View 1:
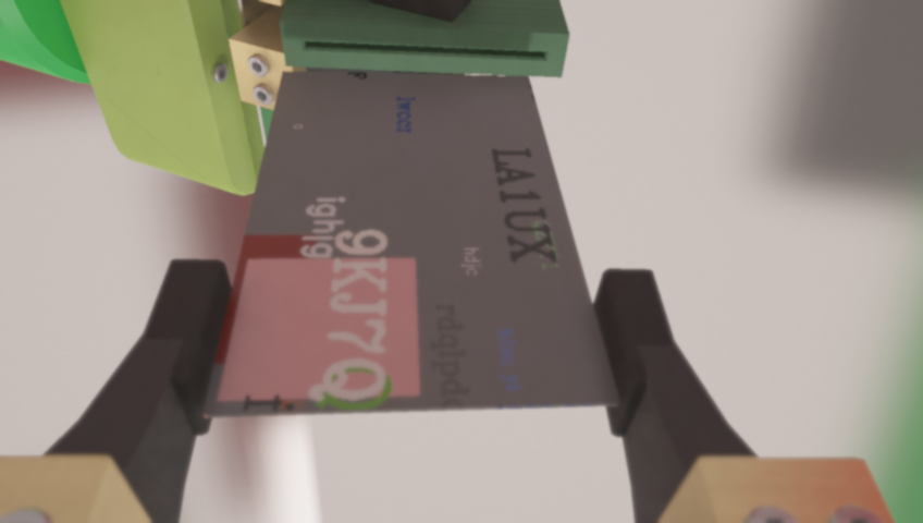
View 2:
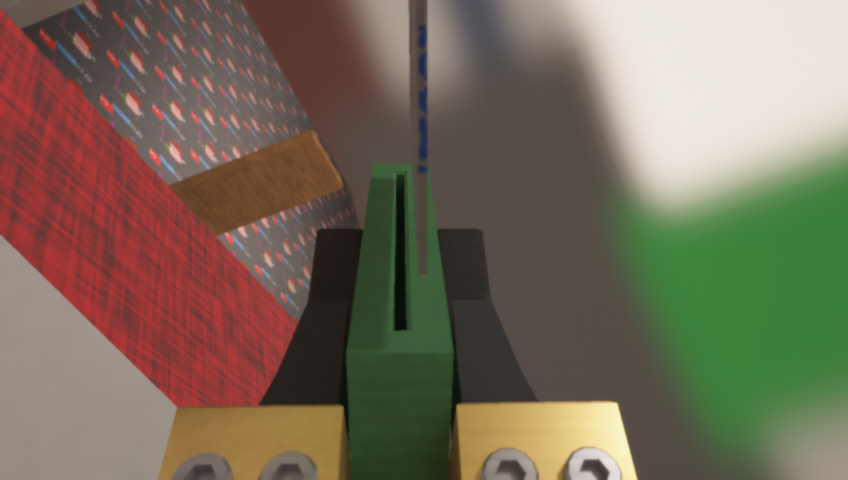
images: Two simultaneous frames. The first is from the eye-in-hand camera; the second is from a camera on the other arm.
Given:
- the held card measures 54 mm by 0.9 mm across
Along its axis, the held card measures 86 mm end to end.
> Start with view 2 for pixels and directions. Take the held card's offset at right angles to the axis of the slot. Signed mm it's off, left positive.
-2 mm

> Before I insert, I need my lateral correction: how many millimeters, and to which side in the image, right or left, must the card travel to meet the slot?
2 mm, left

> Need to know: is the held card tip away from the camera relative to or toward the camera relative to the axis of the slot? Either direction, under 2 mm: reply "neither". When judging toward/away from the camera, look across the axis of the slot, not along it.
Toward

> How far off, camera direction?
4 mm too close to the camera.

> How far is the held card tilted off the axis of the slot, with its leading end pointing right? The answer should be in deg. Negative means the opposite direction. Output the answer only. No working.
+1

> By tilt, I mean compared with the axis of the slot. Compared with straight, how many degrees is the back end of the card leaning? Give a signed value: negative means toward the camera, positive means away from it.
+2°

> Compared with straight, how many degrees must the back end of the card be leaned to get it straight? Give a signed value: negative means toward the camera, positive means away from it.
-2°

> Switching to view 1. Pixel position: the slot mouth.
(426, 50)

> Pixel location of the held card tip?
(407, 75)

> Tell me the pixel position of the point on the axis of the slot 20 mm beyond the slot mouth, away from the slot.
(425, 99)

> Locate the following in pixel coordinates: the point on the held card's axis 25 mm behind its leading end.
(409, 140)

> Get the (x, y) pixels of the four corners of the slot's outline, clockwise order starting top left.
(307, 42), (542, 52), (541, 58), (308, 48)

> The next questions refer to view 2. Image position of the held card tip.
(416, 193)

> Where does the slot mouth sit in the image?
(400, 228)

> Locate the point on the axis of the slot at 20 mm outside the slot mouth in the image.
(400, 92)

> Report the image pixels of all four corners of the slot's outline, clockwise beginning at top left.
(396, 173), (404, 173), (406, 323), (393, 323)

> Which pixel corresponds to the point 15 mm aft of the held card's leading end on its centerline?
(415, 81)

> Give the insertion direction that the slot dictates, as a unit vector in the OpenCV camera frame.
[-0.02, 0.91, 0.41]

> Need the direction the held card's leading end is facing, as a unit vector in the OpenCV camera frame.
[0.00, 0.93, 0.37]

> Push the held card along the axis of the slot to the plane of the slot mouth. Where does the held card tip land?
(415, 239)

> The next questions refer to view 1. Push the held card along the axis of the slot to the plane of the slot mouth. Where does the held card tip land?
(408, 58)

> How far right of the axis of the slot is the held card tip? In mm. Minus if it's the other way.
-4

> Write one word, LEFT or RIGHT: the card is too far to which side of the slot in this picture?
LEFT
